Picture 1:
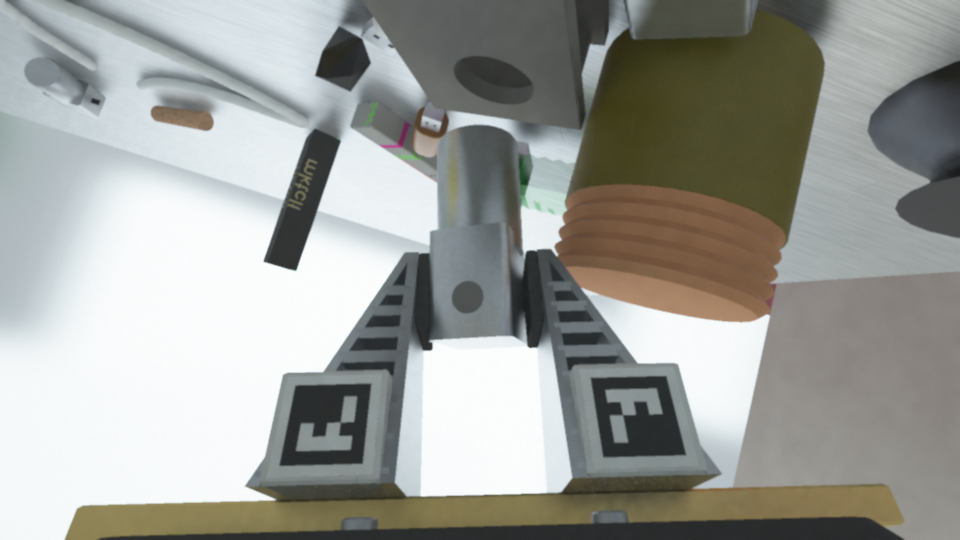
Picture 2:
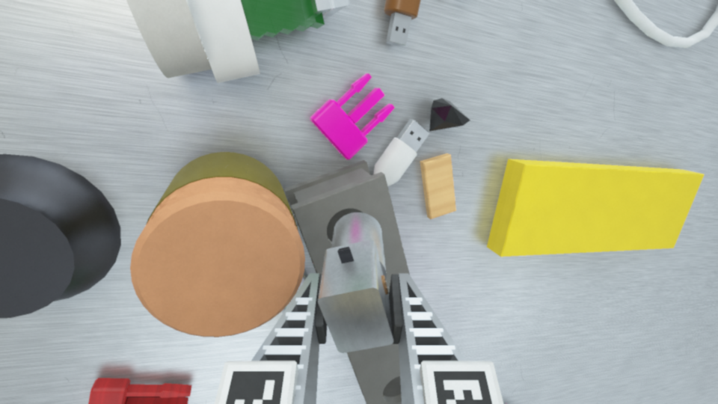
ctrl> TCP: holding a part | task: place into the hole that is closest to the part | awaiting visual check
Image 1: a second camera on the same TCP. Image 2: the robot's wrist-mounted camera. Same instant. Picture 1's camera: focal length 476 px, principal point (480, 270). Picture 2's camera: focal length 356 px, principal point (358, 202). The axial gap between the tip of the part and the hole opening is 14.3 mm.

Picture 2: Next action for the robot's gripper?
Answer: Swing the part's rear end 18° right and 8° toward the top of the picture, pivoting on its tip. Shift the part 4.7 mm toward the bottom of the picture. Then guide it straight in.

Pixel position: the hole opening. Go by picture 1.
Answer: (493, 82)

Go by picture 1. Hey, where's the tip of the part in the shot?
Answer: (477, 145)

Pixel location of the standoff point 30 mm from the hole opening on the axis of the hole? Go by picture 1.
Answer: (457, 200)

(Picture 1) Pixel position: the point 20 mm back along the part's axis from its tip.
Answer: (479, 223)

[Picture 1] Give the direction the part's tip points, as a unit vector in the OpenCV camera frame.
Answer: [-0.03, -0.97, 0.26]

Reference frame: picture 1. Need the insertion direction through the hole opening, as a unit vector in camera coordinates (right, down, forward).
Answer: [0.28, -0.95, 0.12]

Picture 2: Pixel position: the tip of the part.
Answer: (357, 232)

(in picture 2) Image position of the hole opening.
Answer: (348, 229)

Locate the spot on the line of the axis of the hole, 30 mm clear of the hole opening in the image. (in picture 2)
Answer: (370, 260)

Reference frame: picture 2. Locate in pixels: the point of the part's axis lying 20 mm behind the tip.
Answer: (357, 262)

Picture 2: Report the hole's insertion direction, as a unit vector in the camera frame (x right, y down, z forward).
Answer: [-0.30, -0.32, 0.90]

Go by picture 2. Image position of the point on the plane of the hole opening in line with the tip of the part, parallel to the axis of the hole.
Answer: (347, 219)

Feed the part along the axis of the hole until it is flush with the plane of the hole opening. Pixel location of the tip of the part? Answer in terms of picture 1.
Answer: (493, 92)
